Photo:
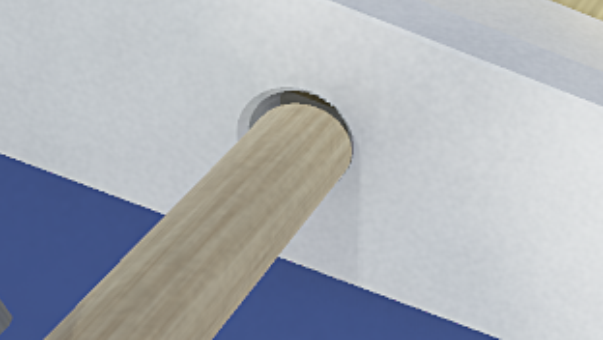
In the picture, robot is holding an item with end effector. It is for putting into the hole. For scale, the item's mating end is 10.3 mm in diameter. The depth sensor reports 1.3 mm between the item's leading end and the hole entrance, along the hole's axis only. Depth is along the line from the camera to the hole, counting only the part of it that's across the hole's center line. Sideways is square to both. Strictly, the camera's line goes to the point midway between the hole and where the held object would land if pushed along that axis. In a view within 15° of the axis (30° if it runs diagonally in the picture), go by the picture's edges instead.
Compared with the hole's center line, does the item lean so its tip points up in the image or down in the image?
Up

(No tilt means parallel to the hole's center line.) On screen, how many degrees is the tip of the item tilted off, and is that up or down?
3°, up

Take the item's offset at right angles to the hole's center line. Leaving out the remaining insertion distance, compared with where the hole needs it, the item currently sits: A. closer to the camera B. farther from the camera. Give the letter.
A

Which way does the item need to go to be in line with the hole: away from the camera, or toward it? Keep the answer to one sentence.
It needs to go away from the camera.

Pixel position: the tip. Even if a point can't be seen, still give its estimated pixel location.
[306, 141]

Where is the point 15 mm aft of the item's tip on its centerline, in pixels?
[228, 229]

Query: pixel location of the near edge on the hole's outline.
[327, 109]

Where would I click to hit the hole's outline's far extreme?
[262, 171]

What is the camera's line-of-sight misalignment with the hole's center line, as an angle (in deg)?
40

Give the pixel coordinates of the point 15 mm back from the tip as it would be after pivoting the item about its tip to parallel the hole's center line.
[221, 223]

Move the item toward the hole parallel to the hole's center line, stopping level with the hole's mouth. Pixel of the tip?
[313, 134]

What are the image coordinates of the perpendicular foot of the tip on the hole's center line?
[288, 147]
